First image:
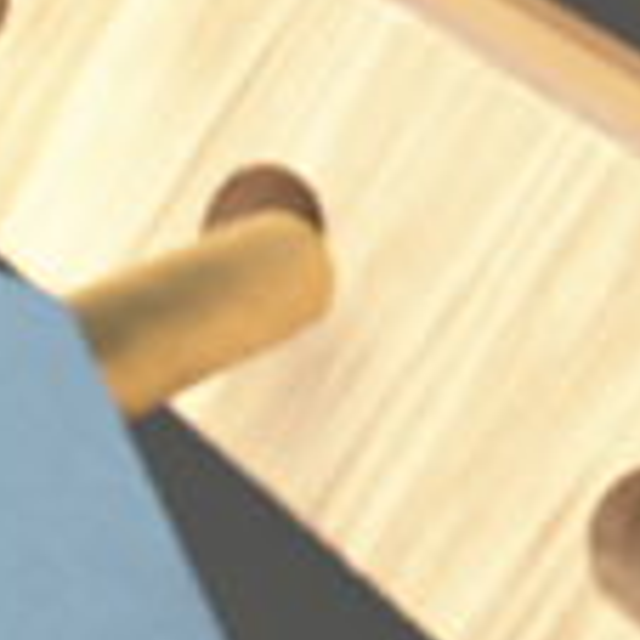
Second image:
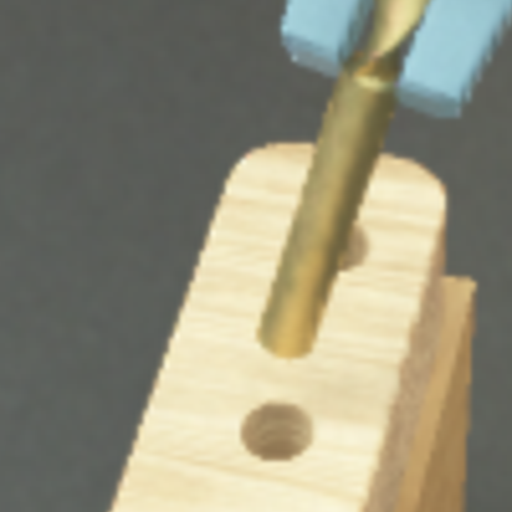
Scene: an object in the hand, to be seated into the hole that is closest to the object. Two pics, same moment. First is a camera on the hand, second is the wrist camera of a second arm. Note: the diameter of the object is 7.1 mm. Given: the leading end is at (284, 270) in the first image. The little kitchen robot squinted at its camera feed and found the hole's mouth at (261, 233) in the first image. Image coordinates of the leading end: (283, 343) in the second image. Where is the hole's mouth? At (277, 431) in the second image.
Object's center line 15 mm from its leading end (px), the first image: (158, 328)
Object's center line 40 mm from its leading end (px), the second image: (374, 71)
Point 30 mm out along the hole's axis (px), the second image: (269, 266)
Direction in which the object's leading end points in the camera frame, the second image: [-0.26, 0.72, 0.65]
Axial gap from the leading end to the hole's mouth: 7.9 mm
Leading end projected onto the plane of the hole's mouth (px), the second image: (285, 385)
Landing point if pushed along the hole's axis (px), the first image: (351, 286)

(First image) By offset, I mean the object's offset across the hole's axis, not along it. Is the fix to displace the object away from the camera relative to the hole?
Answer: Yes

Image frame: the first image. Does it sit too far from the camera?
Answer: No.

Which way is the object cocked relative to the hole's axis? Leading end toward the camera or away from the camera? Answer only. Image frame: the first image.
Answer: Away

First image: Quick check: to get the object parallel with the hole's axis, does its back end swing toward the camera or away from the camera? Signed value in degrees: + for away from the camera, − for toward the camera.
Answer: 8

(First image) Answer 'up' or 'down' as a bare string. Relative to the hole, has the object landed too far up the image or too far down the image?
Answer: down

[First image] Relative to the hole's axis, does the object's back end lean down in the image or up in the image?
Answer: Down

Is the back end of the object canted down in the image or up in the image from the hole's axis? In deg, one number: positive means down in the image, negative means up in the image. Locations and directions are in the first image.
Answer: 17

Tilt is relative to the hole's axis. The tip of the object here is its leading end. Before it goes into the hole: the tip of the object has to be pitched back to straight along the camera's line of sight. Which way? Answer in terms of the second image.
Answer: Away from the lens
